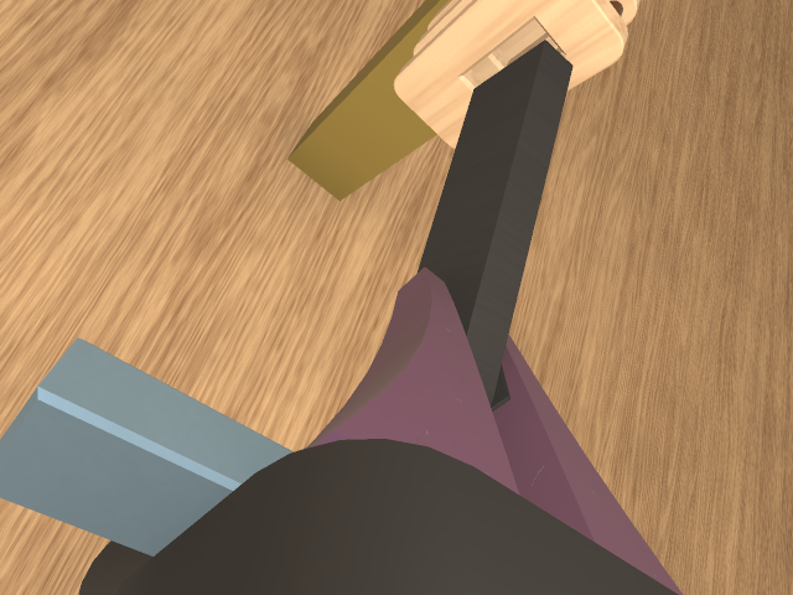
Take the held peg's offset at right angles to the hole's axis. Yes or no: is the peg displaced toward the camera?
Yes

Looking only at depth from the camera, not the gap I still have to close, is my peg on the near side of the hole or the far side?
It's on the near side.

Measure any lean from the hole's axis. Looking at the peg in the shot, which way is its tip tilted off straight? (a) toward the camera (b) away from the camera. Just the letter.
a

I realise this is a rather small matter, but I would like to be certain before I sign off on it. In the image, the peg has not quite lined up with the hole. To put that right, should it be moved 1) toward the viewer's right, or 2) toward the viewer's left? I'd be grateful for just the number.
2

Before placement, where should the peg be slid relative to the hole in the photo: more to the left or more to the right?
It should be slid more to the left.

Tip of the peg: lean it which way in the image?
Right

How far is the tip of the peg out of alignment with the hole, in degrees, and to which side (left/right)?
8 degrees, left

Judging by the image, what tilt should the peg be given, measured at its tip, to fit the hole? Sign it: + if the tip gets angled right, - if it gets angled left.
8°
